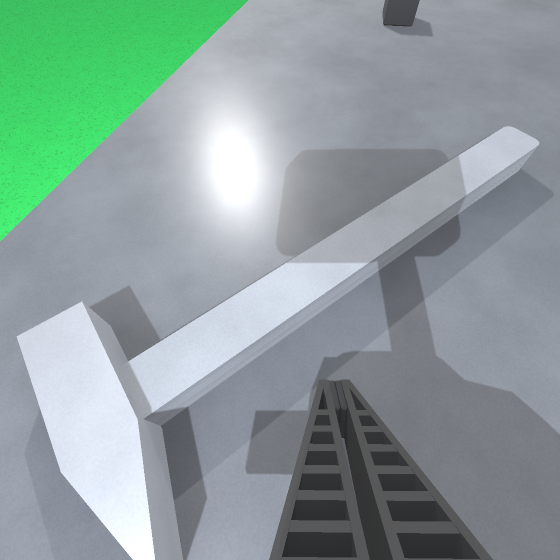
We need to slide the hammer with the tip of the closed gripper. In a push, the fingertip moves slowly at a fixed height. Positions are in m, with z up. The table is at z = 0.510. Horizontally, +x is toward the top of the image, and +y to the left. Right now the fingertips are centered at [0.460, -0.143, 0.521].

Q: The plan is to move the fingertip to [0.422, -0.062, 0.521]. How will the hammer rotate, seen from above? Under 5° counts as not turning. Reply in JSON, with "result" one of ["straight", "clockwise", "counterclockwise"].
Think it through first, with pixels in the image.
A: The push goes from [333, 393] to [74, 528].
In the image, it goes mostly left.
The center of mass is at [153, 377].
The push's line passes below the center of mass.
Pushing left, below the center of mass, turns it clockwise.
Answer: {"result": "clockwise"}

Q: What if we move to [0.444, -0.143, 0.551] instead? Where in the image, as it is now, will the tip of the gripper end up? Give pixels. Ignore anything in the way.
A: [354, 434]

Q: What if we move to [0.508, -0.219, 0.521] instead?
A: [496, 279]

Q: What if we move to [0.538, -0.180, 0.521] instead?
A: [395, 228]
